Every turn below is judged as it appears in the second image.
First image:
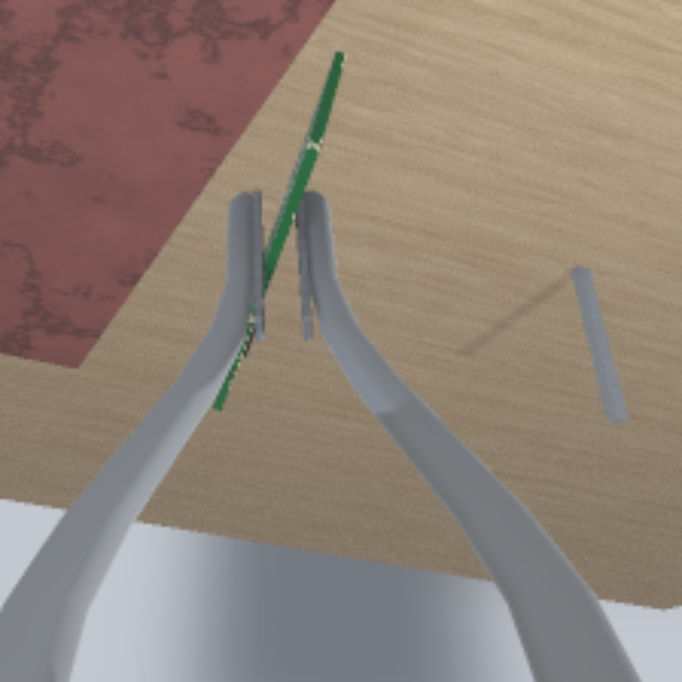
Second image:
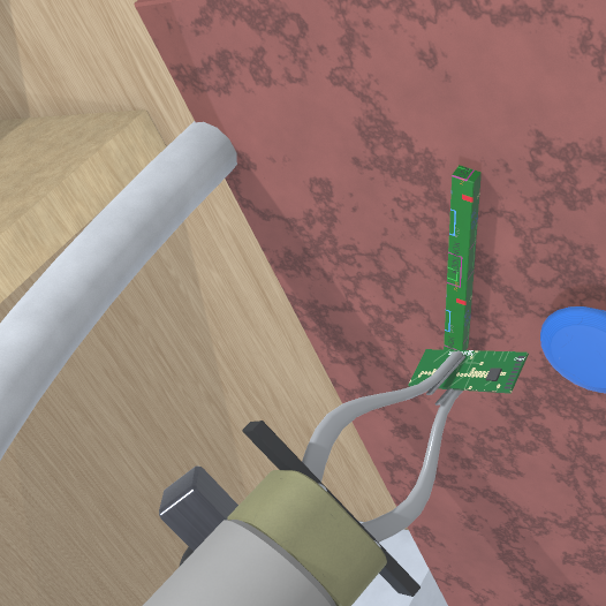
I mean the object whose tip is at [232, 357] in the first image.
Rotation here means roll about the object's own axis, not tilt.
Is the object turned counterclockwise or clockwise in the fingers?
Counterclockwise

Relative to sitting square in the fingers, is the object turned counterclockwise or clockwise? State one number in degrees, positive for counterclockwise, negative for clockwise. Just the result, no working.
15.5
